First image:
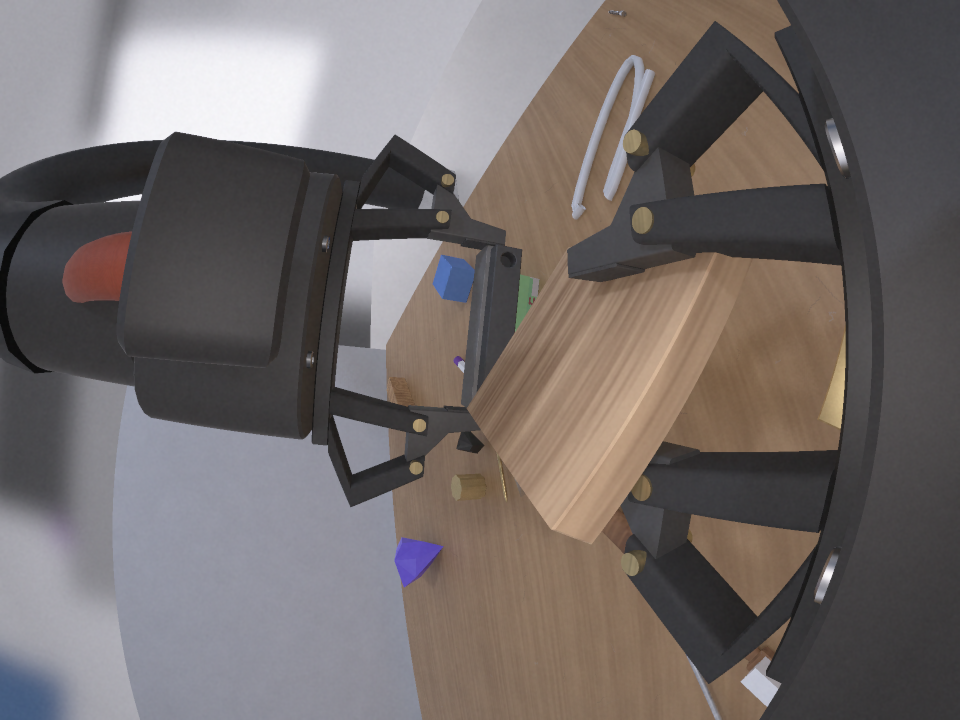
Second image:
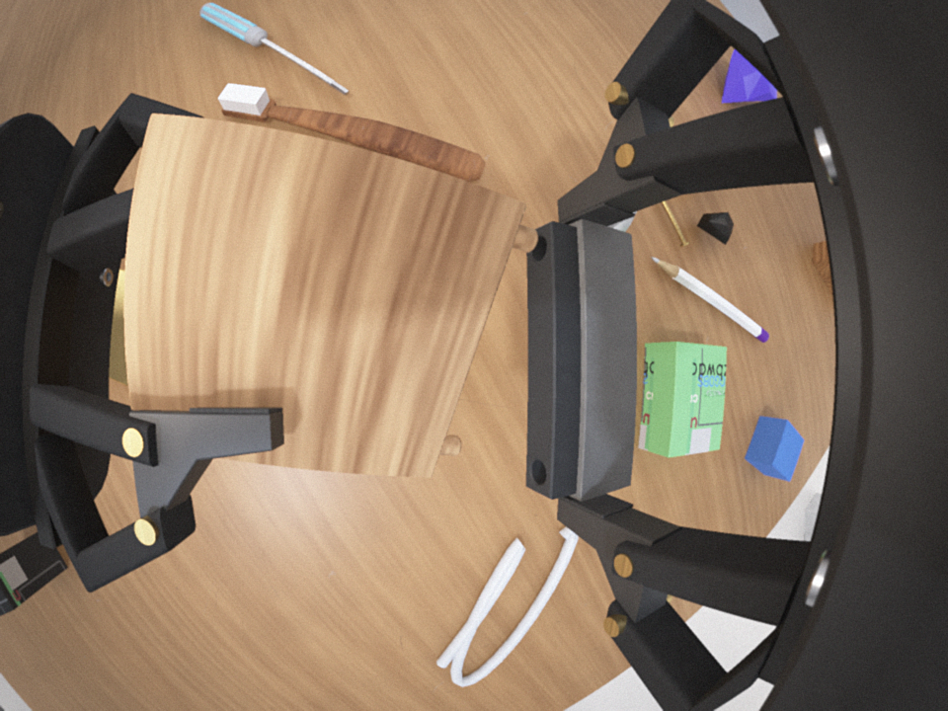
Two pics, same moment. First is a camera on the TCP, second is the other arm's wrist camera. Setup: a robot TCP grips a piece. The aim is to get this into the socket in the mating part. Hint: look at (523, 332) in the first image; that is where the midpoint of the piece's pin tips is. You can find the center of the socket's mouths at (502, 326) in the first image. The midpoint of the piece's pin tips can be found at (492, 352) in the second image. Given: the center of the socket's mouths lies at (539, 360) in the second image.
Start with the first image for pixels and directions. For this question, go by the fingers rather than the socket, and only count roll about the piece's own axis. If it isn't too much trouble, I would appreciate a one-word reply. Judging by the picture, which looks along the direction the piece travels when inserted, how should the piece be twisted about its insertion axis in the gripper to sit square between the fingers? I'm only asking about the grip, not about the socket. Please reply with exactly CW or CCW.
CCW
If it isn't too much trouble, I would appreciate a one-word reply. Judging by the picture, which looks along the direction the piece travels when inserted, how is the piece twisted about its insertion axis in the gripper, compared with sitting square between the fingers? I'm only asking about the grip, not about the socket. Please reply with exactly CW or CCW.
CW
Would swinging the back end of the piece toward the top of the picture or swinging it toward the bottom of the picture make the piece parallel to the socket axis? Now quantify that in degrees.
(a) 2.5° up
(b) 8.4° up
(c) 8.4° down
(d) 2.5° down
b
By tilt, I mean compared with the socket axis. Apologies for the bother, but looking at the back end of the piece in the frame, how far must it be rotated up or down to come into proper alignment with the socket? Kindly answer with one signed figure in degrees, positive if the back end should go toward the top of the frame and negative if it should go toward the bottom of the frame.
+8.4°
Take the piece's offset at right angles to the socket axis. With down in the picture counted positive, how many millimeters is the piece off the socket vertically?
2.9 mm
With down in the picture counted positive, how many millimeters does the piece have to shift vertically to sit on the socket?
-2.9 mm
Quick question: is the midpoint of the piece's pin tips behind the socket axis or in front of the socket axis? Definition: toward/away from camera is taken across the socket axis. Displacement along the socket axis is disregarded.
Behind
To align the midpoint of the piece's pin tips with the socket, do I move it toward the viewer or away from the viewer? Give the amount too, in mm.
Toward, 4.0 mm
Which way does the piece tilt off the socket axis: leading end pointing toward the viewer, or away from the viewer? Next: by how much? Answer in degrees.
Away, 2.8°
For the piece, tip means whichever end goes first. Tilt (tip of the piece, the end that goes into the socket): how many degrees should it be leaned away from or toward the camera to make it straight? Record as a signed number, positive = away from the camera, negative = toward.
-2.8°
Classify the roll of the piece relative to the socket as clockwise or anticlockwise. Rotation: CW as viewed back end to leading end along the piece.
Clockwise
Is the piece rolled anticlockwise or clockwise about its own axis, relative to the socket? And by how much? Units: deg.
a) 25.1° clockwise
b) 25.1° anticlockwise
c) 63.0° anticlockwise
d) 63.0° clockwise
a
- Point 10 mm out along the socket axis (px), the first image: (512, 324)
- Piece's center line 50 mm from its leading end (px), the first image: (606, 358)
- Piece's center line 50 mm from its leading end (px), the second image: (237, 307)
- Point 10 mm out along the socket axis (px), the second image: (497, 361)
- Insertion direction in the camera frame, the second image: [0.90, 0.00, 0.44]
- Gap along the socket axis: 8.6 mm
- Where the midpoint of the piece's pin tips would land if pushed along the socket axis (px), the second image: (527, 352)
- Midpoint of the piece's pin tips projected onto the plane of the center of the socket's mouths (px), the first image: (514, 333)
